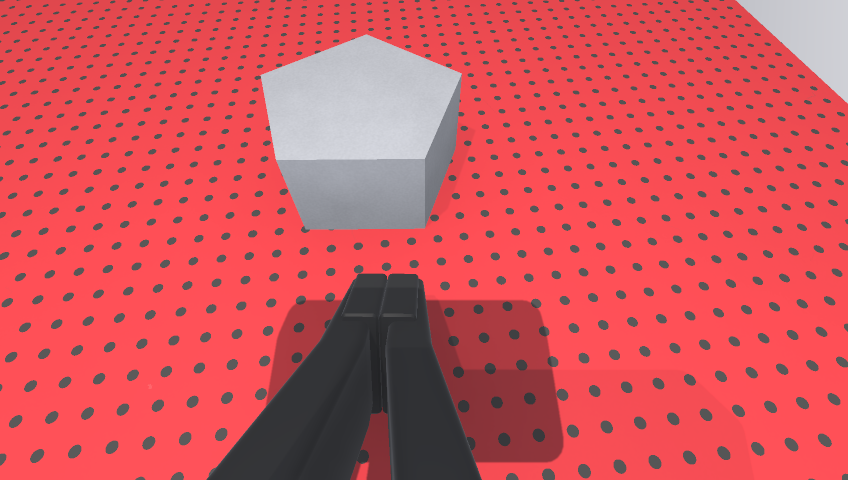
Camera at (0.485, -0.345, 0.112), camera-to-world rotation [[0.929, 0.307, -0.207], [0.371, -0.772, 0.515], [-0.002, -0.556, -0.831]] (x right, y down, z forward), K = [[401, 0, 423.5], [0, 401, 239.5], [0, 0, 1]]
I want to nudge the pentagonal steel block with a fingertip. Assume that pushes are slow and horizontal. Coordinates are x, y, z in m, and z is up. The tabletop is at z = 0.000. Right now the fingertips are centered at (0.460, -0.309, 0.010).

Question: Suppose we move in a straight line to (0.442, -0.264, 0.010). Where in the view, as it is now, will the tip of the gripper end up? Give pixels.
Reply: (396, 180)

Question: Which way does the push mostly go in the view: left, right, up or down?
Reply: up

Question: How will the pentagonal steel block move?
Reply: It slides, and turns counterclockwise by about 5° (seen from above).
